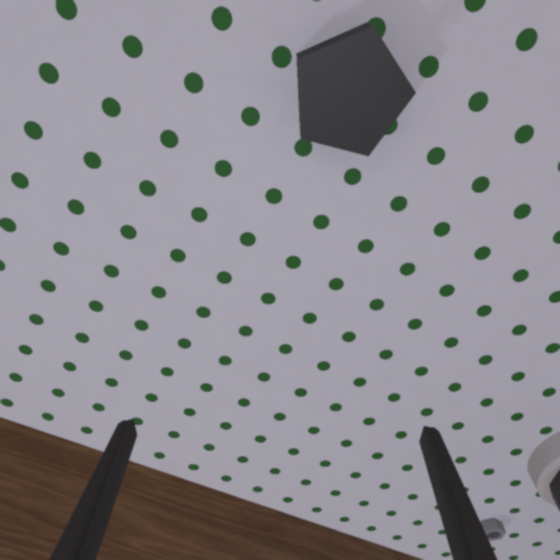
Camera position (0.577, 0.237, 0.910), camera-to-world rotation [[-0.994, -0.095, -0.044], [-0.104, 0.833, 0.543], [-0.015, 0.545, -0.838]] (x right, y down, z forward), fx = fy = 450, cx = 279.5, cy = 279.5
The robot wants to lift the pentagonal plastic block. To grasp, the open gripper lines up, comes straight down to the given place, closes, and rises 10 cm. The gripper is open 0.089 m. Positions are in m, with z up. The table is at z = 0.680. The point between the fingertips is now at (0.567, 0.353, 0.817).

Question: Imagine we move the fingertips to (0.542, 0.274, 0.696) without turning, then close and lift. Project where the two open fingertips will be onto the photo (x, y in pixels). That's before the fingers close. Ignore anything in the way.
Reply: (256, 93) and (455, 97)

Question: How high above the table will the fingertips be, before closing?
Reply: 0.016 m

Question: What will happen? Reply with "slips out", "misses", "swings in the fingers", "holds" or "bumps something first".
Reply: holds
